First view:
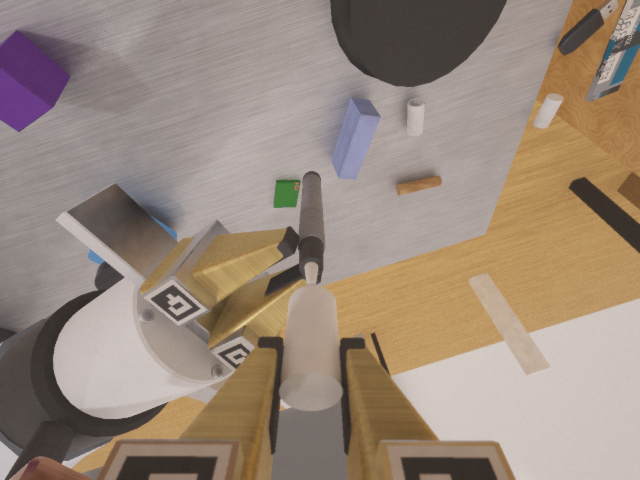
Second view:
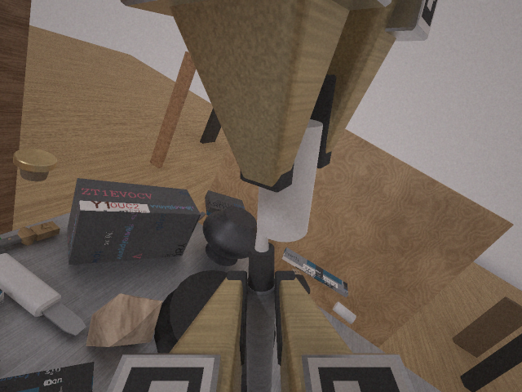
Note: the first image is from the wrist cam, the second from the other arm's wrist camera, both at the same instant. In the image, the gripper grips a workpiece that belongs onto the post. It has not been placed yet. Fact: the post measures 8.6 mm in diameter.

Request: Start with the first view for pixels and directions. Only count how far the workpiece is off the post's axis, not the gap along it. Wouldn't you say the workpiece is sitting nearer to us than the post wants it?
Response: No
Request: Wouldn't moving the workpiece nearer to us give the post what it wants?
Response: Yes
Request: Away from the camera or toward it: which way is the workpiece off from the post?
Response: away
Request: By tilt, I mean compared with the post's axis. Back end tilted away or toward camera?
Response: away
